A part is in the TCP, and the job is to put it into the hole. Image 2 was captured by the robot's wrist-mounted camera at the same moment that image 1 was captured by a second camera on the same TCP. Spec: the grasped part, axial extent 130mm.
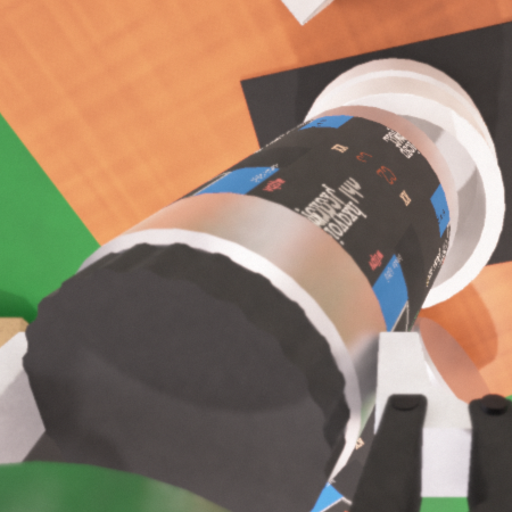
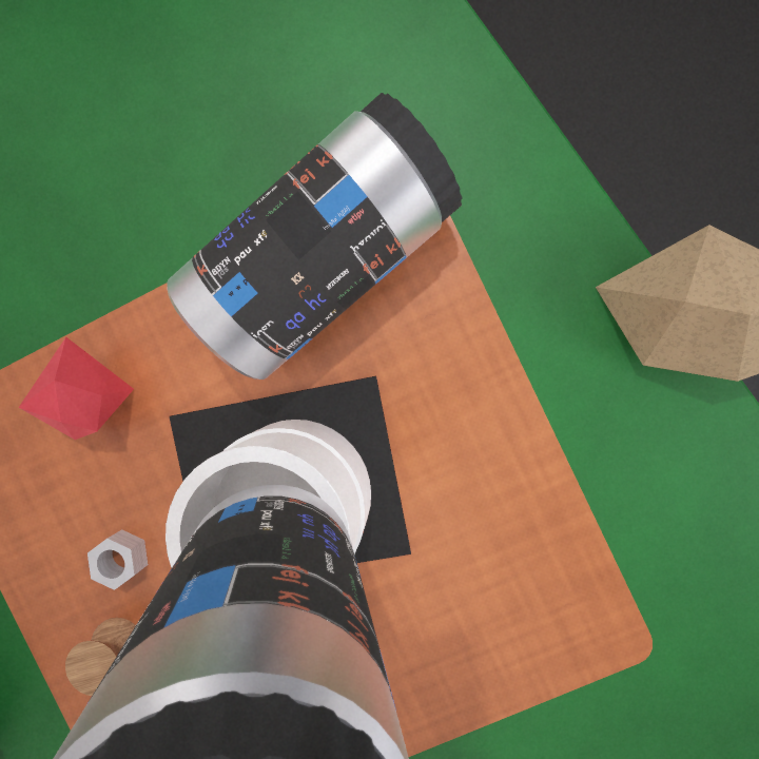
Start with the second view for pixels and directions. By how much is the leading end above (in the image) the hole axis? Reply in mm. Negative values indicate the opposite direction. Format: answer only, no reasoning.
-5.7
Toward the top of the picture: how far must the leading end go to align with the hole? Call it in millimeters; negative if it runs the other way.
5.7
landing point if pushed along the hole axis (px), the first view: [366, 196]
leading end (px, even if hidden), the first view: [365, 205]
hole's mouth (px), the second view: [256, 540]
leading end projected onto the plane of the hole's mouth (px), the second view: [278, 554]
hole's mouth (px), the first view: [393, 212]
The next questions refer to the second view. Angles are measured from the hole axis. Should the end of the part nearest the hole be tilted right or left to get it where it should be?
right
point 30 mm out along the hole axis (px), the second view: [228, 572]
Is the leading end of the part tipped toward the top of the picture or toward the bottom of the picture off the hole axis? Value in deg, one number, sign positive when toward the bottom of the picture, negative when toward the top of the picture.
0
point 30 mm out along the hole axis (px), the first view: [392, 242]
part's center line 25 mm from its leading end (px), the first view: [342, 230]
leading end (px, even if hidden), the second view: [271, 564]
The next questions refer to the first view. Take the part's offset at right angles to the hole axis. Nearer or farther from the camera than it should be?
nearer
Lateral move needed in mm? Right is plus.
9.9 mm
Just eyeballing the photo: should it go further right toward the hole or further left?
It should go further right.
